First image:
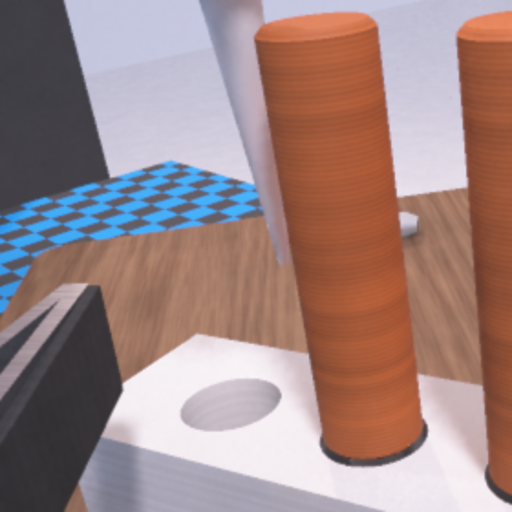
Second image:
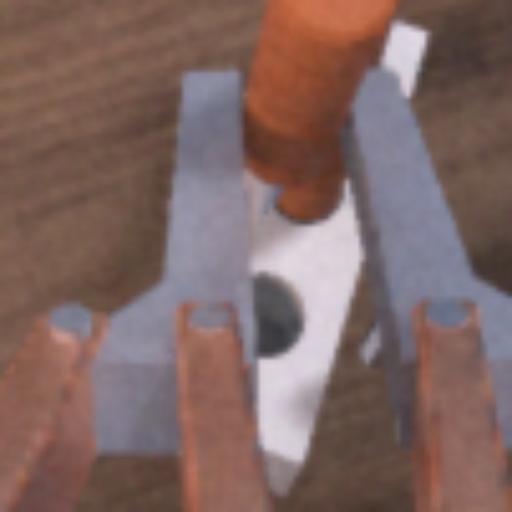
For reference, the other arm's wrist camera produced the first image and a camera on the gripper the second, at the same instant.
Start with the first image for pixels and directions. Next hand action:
Swing the held dispenser's back end 3° away from the viewer, pivoting on its tip. Shift the held dispenser 12 mm to the left and 3 mm away from the viewer. Then guide it straight in.
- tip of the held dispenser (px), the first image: [284, 261]
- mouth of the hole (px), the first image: [231, 403]
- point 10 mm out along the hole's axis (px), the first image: [219, 349]
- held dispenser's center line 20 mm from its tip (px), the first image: [258, 134]
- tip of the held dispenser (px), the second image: [258, 216]
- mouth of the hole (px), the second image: [264, 314]
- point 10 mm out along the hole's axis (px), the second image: [265, 303]
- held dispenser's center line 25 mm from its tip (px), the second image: [271, 176]
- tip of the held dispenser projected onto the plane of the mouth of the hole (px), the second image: [254, 249]
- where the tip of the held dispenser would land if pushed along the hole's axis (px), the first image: [308, 397]
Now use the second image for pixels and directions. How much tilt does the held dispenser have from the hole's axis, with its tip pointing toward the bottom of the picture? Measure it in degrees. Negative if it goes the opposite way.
0
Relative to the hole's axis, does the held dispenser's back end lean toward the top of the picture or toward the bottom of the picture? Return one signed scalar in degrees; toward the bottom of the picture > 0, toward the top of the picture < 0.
0
